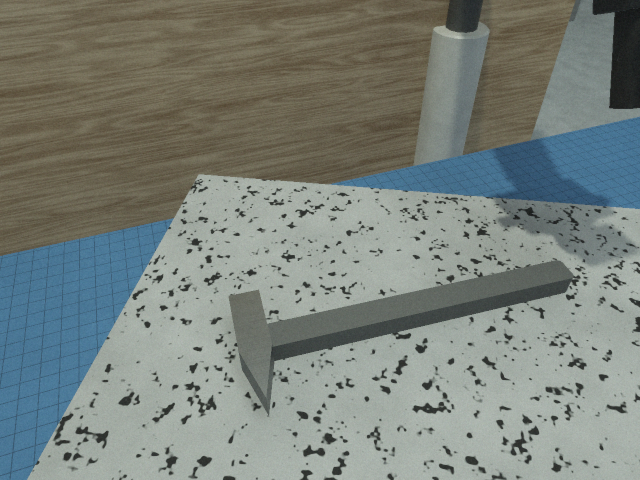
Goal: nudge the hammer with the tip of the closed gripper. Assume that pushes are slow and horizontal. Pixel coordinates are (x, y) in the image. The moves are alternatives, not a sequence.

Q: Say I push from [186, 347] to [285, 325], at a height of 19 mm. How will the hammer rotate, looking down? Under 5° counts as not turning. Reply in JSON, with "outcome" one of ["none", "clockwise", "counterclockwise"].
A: {"outcome": "none"}

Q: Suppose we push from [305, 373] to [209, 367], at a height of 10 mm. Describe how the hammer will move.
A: It slides, and turns clockwise by about 40° (seen from above).

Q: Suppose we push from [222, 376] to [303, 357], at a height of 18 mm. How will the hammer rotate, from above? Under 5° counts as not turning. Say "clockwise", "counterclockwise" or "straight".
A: counterclockwise

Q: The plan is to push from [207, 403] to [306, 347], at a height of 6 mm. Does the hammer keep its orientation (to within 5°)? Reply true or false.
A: false

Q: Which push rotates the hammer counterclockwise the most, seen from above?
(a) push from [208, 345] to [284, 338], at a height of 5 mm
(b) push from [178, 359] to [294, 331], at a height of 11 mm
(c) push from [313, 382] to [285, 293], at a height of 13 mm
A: (c)

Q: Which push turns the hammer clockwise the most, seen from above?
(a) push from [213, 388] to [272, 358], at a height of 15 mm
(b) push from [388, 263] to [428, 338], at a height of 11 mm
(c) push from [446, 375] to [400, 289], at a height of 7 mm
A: (b)

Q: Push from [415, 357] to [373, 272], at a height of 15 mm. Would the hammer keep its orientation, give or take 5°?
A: No
